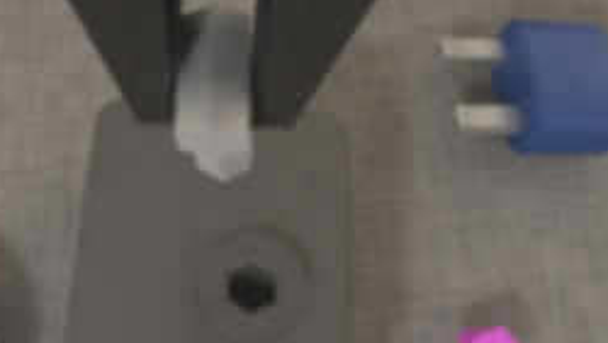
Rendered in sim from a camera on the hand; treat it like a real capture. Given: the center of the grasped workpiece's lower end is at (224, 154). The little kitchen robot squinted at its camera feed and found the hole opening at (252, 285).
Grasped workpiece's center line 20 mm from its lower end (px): (219, 98)
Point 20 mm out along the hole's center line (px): (261, 247)
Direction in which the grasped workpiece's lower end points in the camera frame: [0.07, 0.35, 0.93]
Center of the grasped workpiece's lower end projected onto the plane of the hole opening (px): (217, 233)
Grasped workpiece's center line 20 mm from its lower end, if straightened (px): (231, 84)
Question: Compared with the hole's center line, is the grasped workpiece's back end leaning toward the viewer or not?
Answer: Yes
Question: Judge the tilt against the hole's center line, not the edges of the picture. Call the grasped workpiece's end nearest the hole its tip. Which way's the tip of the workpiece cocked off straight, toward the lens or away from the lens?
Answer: Away
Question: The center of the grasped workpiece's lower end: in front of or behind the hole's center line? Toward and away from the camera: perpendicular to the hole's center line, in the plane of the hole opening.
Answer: Behind
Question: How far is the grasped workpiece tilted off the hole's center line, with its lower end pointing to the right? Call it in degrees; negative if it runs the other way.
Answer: 4
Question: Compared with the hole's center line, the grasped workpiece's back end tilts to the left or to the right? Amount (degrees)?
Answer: 4 degrees left
